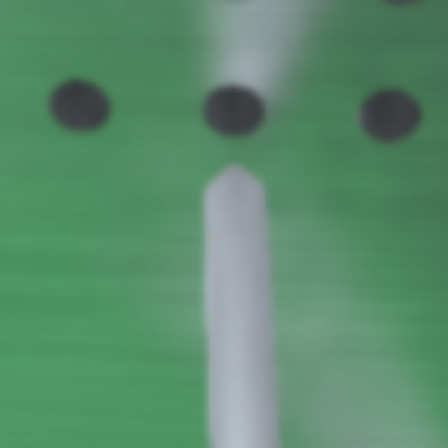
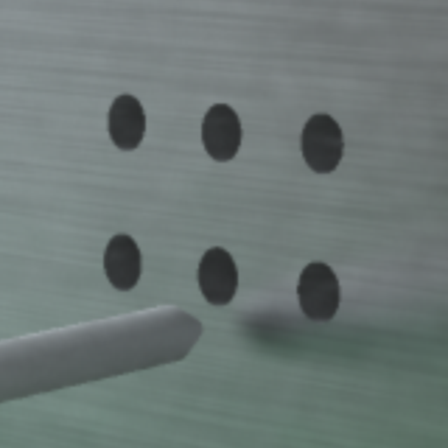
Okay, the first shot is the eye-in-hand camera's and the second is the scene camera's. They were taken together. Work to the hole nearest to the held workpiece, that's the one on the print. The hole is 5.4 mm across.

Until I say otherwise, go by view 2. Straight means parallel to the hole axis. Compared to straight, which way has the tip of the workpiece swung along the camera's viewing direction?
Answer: Away from the camera

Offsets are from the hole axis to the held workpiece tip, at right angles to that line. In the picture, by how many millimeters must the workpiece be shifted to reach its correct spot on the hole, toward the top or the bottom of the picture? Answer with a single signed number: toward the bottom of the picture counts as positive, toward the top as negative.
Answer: -4.3 mm

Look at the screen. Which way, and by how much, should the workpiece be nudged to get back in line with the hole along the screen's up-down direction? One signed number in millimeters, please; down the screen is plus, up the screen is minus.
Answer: -4.3 mm

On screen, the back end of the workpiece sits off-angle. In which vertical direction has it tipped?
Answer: Down

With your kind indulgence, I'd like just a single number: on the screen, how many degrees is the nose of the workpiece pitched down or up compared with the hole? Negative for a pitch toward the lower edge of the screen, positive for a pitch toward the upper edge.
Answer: +3.5°
